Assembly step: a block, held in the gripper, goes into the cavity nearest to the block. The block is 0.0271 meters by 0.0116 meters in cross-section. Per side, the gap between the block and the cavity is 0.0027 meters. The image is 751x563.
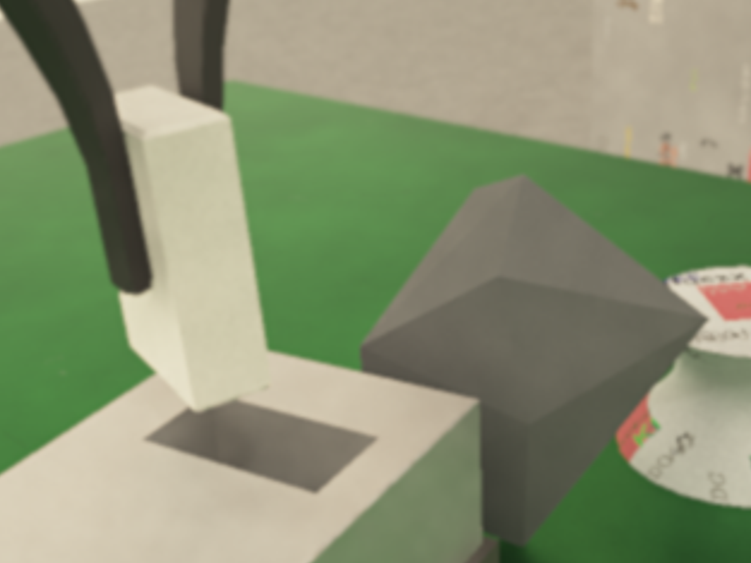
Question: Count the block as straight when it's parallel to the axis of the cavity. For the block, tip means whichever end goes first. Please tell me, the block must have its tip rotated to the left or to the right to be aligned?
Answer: To the left.
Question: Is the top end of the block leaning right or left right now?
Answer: Left
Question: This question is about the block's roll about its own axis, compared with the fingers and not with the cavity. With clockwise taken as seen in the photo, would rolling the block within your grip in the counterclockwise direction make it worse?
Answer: No
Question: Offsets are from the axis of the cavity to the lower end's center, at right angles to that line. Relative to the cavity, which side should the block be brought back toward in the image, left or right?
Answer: Right
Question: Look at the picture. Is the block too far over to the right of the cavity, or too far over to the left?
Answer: left
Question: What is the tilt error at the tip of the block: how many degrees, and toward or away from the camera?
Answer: 2° toward the camera
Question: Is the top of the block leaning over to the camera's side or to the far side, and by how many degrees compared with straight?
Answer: To the far side, 2 degrees.
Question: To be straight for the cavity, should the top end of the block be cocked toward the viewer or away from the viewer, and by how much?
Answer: Toward the viewer, 2°
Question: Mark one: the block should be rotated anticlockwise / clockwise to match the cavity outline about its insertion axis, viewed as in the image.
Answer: anticlockwise
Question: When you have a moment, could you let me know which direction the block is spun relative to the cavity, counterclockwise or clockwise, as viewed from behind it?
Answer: Clockwise
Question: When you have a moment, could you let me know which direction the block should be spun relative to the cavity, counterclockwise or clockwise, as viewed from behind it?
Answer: Counterclockwise
